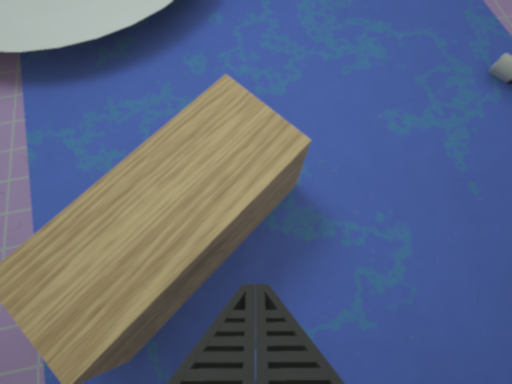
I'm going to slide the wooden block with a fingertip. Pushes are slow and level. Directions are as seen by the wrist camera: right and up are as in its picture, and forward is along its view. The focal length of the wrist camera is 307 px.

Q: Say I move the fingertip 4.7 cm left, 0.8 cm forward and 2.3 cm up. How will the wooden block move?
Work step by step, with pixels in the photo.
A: The push goes from [255, 296] to [138, 233].
In the photo, it goes mostly left.
The center of mass is at [176, 220]. Projected to the push's height, it's at [165, 208].
The push's line passes below the center of mass.
Pushing left, below the center of mass, turns it clockwise.
Answer: It slides, and turns clockwise by about 25° (seen from above).
